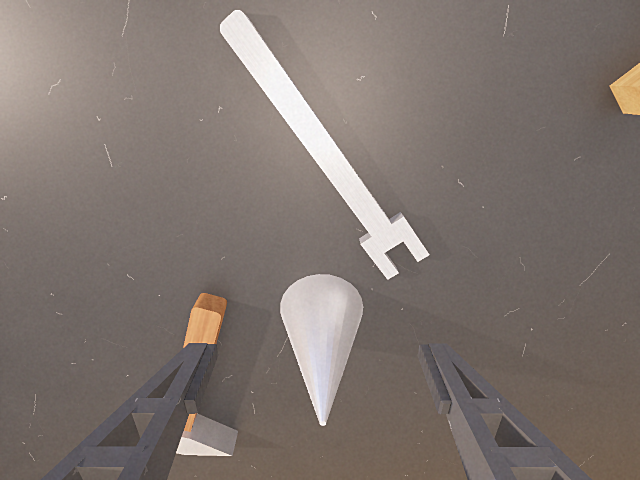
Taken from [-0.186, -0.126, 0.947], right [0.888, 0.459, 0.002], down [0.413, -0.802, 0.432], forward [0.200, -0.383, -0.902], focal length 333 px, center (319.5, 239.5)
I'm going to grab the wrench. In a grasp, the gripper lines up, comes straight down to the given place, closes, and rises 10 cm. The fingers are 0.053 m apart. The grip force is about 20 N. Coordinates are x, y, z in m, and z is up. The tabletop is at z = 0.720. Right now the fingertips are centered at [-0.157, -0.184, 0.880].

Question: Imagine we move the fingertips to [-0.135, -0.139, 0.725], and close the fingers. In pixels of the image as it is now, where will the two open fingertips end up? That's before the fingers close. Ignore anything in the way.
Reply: [338, 139] and [420, 140]

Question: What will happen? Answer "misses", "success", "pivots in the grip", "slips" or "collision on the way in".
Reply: collision on the way in
